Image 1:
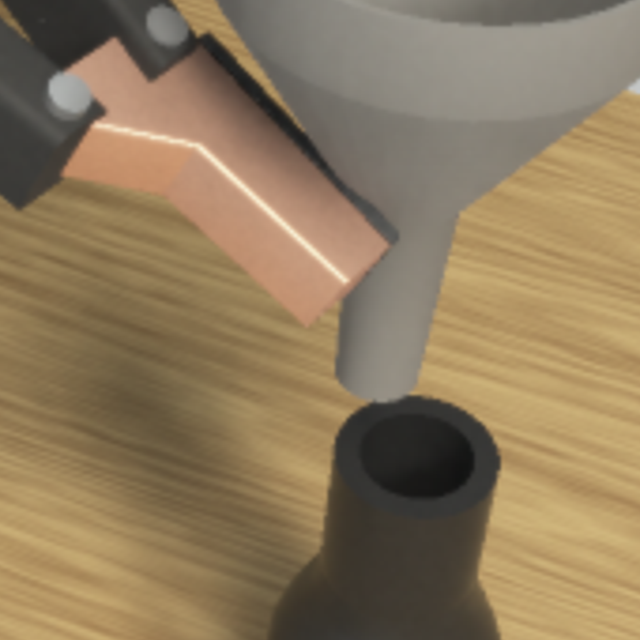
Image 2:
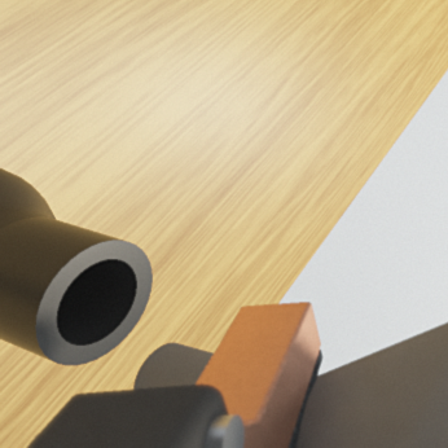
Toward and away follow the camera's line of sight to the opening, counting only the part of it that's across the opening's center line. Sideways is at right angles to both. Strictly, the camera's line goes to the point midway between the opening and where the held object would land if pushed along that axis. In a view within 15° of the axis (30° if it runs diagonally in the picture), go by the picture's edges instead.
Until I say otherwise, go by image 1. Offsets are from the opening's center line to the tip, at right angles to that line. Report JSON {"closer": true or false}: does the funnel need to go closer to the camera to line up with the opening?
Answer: {"closer": false}

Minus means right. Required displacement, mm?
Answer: -6 mm

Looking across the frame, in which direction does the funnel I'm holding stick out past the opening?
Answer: To the left.

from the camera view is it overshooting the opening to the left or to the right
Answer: to the left
